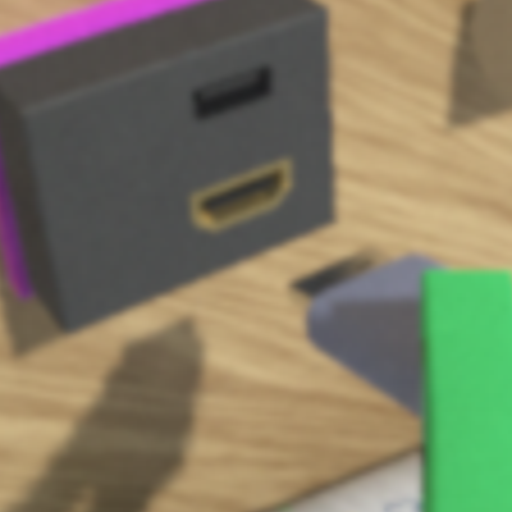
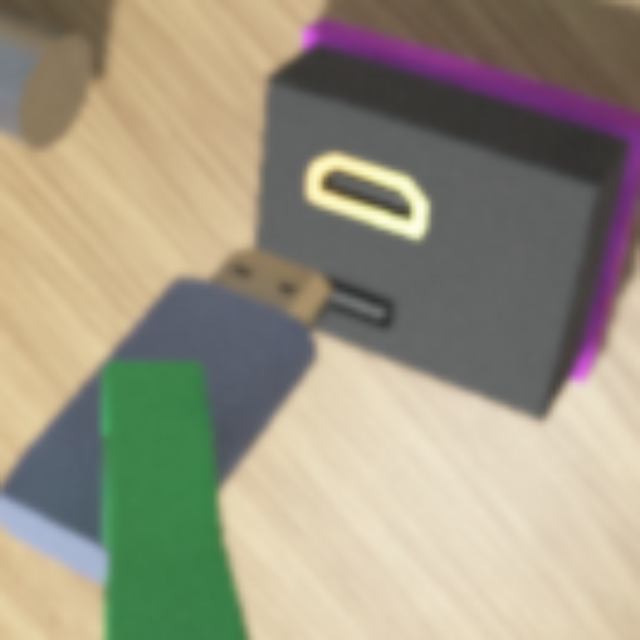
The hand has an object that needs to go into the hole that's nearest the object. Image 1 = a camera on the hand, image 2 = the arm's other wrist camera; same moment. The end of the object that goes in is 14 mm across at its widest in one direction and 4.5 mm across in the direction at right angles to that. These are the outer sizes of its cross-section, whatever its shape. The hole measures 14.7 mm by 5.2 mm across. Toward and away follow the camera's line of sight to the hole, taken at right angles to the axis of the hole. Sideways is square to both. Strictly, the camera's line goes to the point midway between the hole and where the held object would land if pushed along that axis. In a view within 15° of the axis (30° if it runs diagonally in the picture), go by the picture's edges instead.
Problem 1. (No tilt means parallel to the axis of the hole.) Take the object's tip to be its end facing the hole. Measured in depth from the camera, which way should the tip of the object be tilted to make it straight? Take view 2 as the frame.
Away from the camera
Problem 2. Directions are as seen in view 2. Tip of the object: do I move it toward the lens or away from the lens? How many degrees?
Away from the lens, 11°
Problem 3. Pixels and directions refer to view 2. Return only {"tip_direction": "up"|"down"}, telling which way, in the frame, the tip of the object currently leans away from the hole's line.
{"tip_direction": "up"}
